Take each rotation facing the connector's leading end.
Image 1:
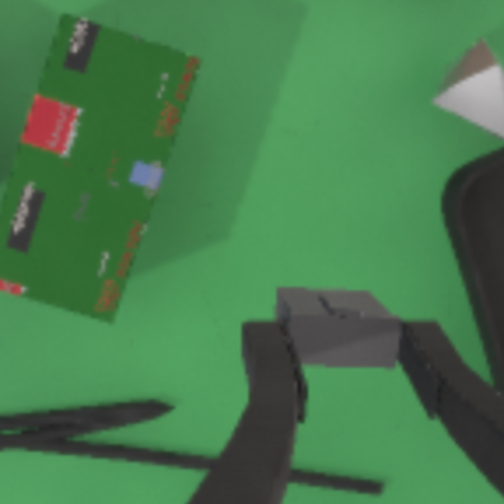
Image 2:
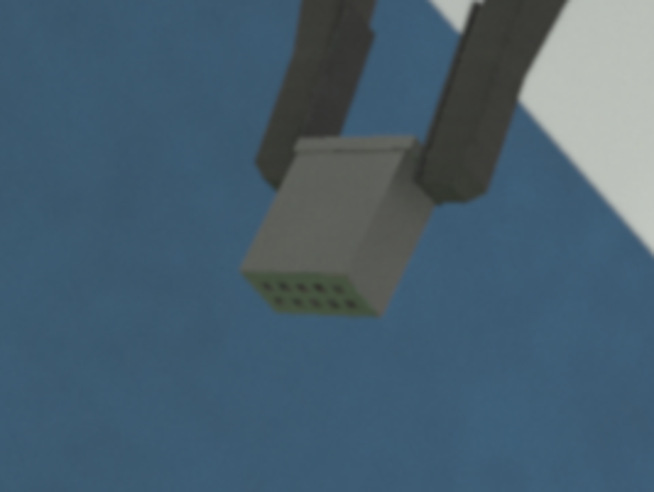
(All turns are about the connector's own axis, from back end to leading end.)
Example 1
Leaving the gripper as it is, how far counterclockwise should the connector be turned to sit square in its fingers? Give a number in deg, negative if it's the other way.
-2

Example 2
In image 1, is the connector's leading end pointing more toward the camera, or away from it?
Away
